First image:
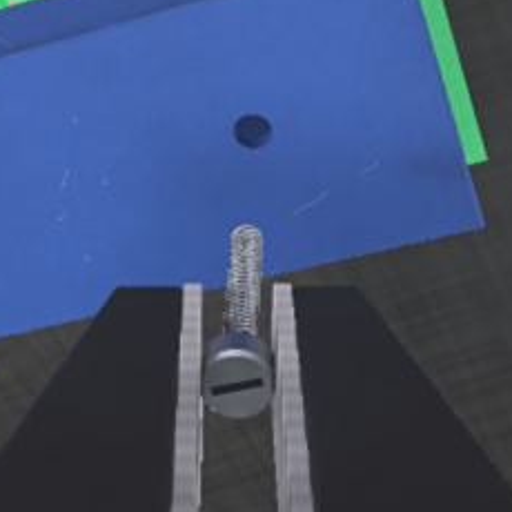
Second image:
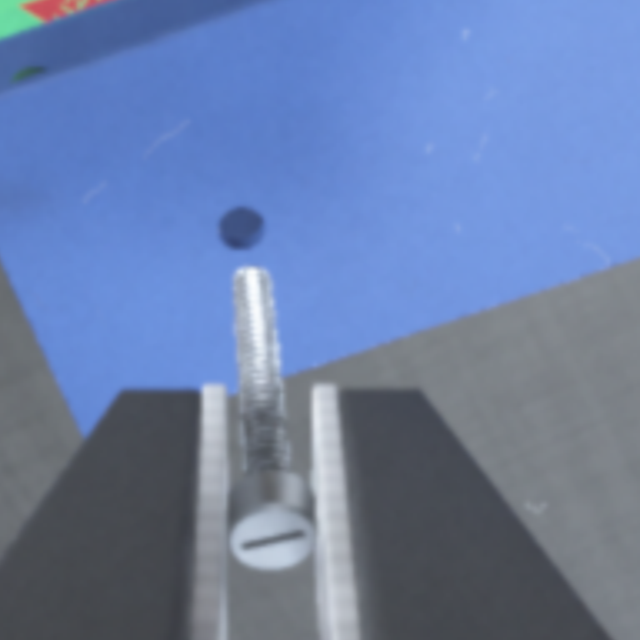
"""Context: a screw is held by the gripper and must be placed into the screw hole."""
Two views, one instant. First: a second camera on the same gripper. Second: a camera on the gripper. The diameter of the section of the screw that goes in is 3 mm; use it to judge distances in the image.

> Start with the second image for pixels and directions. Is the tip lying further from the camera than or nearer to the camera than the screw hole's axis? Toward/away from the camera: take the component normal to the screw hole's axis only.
nearer
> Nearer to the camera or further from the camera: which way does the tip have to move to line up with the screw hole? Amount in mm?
3.2 mm further
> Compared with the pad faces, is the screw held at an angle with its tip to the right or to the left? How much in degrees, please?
3° left
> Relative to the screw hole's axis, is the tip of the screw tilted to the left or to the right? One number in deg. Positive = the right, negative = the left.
2
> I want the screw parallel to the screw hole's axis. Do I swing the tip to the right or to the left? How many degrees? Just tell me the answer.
2° left
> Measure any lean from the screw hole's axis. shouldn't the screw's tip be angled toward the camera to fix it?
no
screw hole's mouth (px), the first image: x=252, y=131
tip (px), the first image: x=247, y=238
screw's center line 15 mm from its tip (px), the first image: x=241, y=324
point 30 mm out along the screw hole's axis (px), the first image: x=236, y=327
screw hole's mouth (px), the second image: x=241, y=228
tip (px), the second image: x=251, y=279
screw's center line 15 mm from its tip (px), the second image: x=264, y=432
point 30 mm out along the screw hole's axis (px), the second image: x=270, y=451
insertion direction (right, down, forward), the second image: [-0.07, -0.31, 0.95]
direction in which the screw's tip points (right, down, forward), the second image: [-0.06, -0.47, 0.88]
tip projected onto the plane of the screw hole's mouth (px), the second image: x=240, y=195
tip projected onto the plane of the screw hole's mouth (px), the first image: x=253, y=157
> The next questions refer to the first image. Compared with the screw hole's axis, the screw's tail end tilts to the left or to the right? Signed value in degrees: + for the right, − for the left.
0
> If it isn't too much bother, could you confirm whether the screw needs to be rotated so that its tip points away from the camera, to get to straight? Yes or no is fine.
No
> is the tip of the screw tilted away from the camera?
yes
